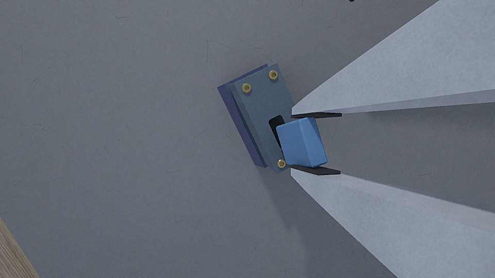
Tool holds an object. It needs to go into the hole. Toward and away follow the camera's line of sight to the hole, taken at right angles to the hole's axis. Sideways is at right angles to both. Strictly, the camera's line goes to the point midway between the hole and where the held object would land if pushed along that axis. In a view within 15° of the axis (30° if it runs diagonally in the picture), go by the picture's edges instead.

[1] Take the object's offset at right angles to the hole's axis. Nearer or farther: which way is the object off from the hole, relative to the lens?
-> Farther
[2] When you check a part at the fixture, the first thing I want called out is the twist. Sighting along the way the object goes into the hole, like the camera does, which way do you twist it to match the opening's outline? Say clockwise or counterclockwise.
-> counterclockwise
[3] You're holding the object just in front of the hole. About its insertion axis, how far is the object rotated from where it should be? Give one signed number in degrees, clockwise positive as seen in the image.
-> +11°
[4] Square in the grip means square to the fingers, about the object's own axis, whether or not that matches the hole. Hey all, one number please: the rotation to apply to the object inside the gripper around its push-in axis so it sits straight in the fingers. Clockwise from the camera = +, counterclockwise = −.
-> 17°
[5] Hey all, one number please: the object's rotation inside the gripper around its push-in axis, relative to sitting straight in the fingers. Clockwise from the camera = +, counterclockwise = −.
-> -17°
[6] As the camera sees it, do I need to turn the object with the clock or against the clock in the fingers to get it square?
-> with
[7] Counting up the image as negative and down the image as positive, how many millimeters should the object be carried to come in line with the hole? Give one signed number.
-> -3.7 mm
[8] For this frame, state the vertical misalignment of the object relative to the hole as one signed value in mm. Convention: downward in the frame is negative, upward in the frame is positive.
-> -3.7 mm
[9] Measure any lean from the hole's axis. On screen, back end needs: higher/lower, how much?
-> Lower, 11°
